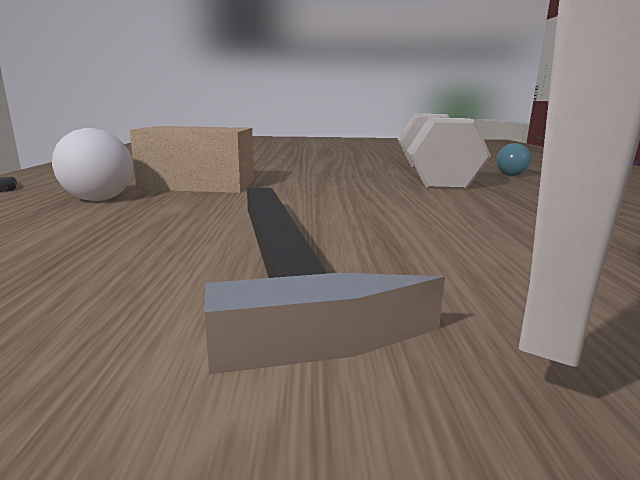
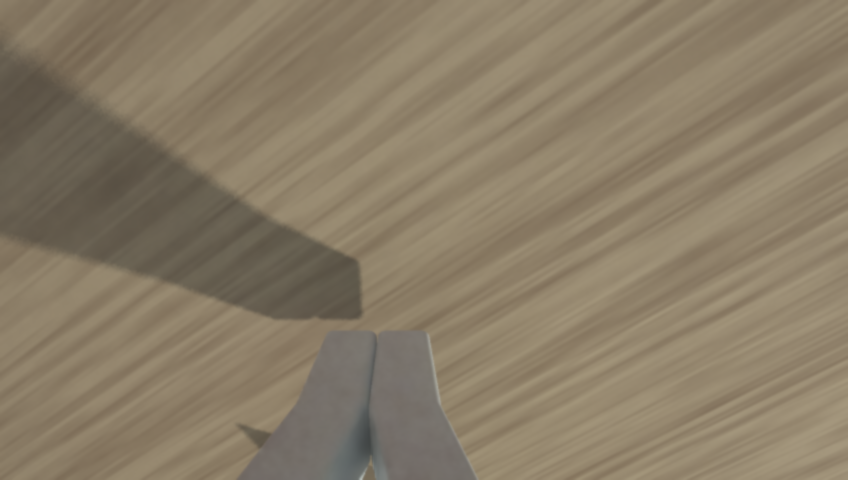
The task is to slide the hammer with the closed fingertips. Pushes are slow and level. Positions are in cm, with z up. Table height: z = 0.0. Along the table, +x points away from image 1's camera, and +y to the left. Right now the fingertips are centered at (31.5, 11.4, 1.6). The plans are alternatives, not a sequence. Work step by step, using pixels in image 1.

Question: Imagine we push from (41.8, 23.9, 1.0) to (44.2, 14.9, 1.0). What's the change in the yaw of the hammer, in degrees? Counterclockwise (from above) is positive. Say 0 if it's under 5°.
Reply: Center of mass: (302, 300)
Path: (205, 240) to (375, 230)
Looking along the push, its line passes 7.9 cm left of the center of mass.
Pushing on the left turns it clockwise.
Answer: -40

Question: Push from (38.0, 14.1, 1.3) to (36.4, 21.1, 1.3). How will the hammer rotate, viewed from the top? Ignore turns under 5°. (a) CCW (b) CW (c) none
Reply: Center of mass: (302, 300)
Path: (411, 265) to (241, 278)
Looking along the push, its line passes 1.8 cm right of the center of mass.
Pushing on the right turns it counterclockwise.
Answer: a

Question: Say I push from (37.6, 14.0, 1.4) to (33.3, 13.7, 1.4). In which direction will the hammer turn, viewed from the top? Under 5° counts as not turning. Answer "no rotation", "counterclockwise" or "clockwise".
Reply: Center of mass: (302, 300)
Path: (414, 266) to (453, 316)
Looking along the push, its line passes 4.8 cm left of the center of mass.
Pushing on the left turns it clockwise.
Answer: clockwise

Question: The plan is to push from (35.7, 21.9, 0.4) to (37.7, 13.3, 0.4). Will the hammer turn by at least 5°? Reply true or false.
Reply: Center of mass: (302, 300)
Path: (218, 305) to (428, 287)
Looking along the push, its line passes 1.3 cm left of the center of mass.
Pushing on the left turns it clockwise.
Answer: true

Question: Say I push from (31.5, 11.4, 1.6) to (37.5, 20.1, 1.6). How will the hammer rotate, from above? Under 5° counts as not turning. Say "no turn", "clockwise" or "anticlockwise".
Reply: Center of mass: (302, 300)
Path: (551, 342) to (269, 261)
Looking along the push, its line passes 1.2 cm right of the center of mass.
Pushing on the right turns it counterclockwise.
Answer: anticlockwise

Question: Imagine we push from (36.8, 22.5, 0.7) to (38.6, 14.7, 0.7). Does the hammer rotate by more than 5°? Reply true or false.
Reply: Center of mass: (302, 300)
Path: (208, 286) to (393, 272)
Looking along the push, its line passes 2.6 cm left of the center of mass.
Pushing on the left turns it clockwise.
Answer: true
